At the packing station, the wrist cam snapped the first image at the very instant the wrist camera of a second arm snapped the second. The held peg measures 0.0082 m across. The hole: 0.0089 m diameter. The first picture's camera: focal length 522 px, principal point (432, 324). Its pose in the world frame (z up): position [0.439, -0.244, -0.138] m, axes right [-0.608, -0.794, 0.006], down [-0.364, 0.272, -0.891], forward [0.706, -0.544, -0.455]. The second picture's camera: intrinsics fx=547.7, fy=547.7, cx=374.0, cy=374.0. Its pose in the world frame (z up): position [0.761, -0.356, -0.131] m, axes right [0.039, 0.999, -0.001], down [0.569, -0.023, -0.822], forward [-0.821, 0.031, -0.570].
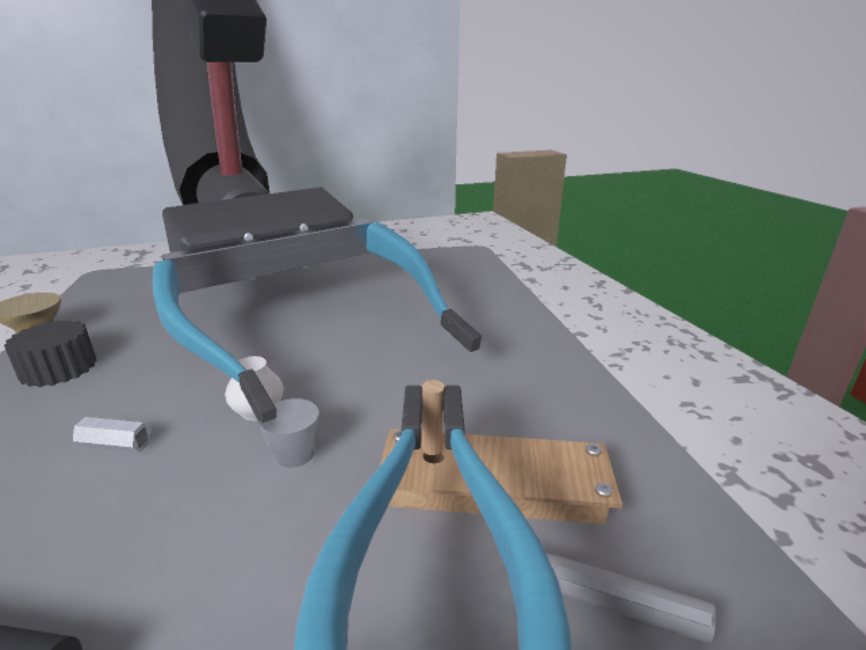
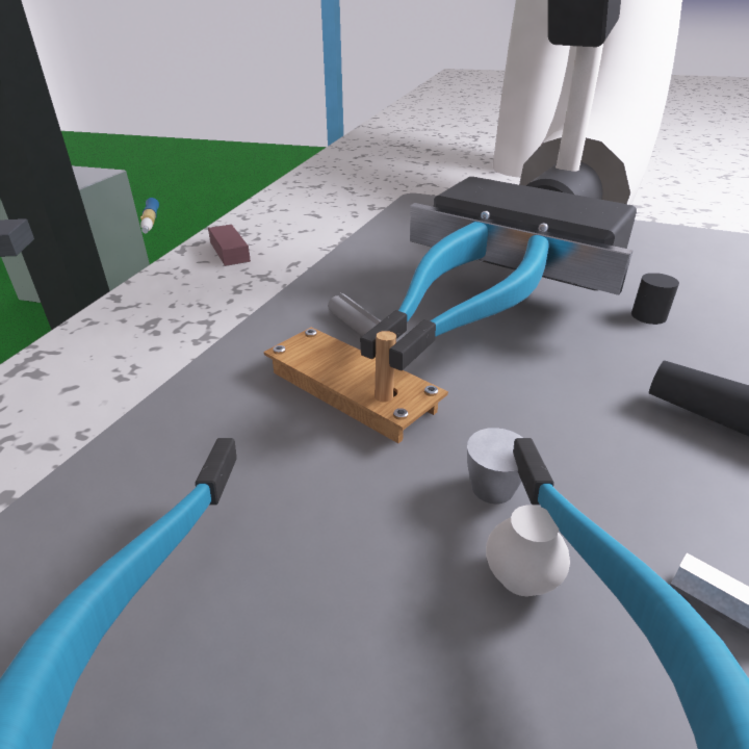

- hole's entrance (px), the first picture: (433, 455)
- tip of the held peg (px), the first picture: (432, 447)
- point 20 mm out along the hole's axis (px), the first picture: (434, 414)
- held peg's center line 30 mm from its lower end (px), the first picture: (433, 387)
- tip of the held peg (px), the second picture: (383, 396)
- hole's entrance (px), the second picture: (388, 392)
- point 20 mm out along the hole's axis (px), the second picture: (388, 354)
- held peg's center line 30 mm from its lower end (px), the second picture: (386, 336)
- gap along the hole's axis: 0 mm
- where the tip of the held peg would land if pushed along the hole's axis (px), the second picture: (383, 397)
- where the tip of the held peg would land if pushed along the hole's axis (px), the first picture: (432, 448)
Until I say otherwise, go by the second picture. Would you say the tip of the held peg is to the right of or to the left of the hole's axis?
left
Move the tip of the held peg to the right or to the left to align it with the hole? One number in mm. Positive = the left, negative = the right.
-2
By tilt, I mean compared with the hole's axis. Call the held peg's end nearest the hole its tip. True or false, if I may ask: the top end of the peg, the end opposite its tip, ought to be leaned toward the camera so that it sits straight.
True
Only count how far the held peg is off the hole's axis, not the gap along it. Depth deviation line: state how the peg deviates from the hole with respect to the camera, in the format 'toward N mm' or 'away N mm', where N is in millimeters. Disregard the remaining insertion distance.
toward 4 mm
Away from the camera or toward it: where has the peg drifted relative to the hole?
Toward it
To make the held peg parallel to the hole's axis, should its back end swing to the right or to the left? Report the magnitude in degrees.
left, 1°
